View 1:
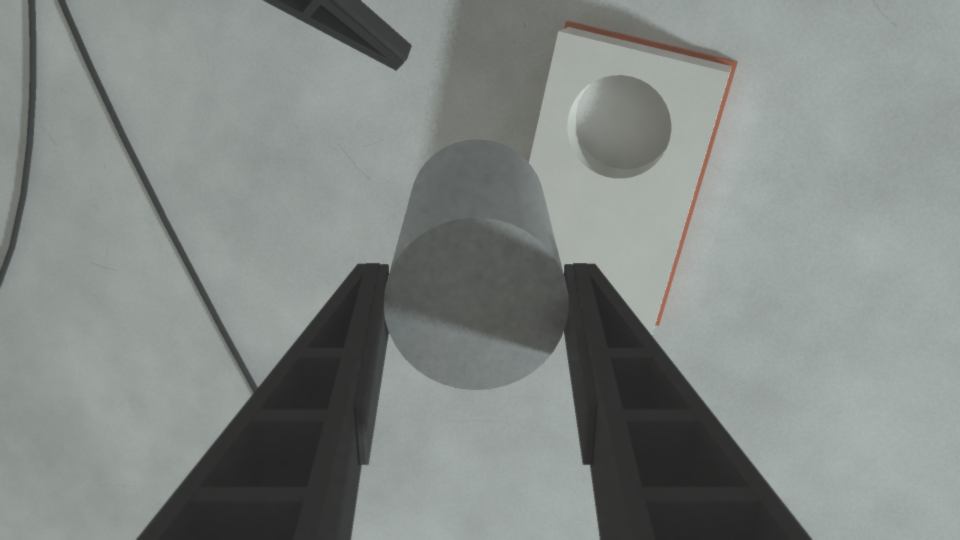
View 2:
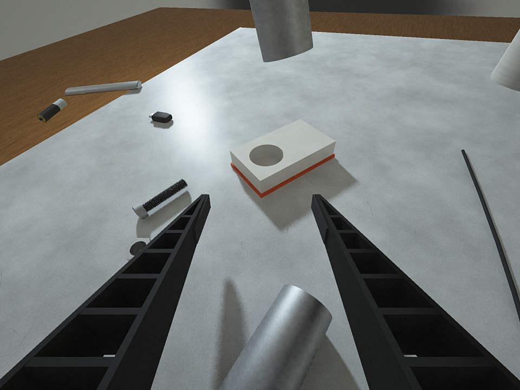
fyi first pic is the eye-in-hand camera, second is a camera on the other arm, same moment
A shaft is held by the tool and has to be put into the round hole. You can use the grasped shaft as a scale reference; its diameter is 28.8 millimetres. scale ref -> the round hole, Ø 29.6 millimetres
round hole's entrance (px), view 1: (618, 127)
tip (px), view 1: (477, 205)
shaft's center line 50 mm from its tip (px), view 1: (476, 287)
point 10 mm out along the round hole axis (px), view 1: (613, 134)
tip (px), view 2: (287, 54)
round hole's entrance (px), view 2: (266, 154)
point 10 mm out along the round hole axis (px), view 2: (265, 145)
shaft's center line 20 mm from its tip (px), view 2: (280, 10)
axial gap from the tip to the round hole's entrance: 79.8 mm
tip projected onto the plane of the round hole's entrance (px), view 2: (285, 161)
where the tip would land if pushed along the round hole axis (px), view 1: (555, 136)
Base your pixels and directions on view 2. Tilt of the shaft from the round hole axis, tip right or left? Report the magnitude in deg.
right, 12°
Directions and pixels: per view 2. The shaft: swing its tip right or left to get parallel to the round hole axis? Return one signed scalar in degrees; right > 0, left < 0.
-12
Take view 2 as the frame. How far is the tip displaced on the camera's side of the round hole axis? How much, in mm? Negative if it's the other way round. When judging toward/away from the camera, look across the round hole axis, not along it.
9.7
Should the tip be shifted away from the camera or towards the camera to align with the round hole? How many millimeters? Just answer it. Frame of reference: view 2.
away, 9.7 mm
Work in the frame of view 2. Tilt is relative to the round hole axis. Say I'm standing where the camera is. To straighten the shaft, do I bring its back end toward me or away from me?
Toward
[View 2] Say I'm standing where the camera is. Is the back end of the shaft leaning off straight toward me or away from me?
Away
